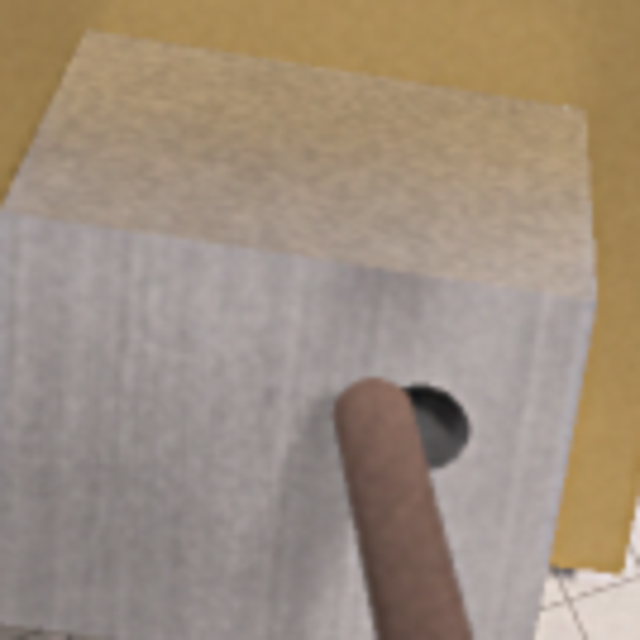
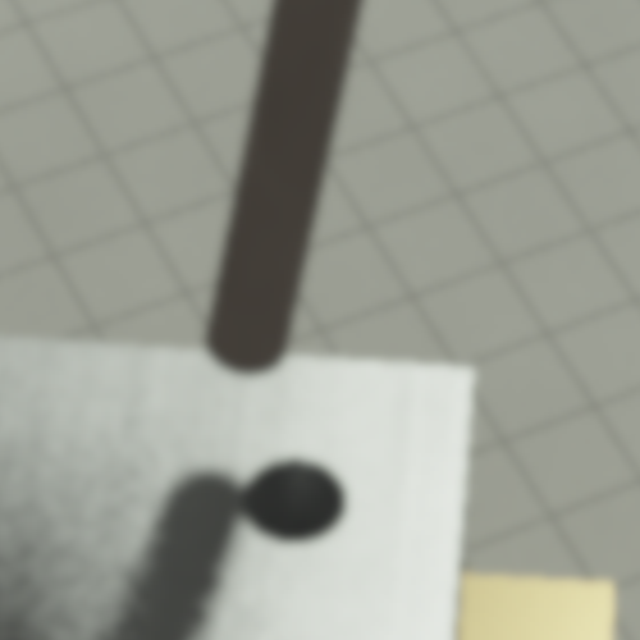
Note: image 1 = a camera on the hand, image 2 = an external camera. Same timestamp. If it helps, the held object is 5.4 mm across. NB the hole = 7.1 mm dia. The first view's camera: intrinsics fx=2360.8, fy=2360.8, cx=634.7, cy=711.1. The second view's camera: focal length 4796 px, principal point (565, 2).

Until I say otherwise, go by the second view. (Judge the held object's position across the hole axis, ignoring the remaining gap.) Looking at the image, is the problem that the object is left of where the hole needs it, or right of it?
It's left of it.
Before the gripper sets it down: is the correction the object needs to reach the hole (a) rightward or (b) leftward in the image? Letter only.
a
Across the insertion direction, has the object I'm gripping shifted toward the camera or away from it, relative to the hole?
It has shifted away from the camera.
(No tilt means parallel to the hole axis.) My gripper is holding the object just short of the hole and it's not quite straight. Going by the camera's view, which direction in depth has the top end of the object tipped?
Away from the camera
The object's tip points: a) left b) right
a
